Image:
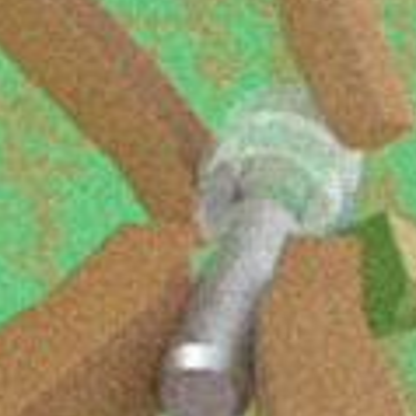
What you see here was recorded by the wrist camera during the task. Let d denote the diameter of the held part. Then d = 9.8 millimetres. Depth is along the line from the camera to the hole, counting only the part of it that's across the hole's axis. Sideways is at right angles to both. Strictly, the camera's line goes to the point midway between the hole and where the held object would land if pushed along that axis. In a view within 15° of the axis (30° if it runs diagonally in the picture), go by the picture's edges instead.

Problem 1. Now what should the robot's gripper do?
Move the held part 0.5 mm left and 3.6 mm farther from the camera. Then push it straight in.
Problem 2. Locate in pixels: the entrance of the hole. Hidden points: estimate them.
(263, 214)
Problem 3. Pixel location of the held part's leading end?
(261, 230)
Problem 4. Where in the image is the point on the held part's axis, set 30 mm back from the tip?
(207, 372)
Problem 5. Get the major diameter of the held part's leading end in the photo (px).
58 px
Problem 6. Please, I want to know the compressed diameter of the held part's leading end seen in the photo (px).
50 px
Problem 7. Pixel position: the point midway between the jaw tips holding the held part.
(237, 290)
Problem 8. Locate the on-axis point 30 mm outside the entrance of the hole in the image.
(214, 332)
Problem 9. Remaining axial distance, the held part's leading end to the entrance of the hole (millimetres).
11.3 mm
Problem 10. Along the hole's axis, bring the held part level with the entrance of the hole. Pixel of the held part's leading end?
(276, 192)
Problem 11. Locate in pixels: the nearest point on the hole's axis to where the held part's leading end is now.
(247, 253)
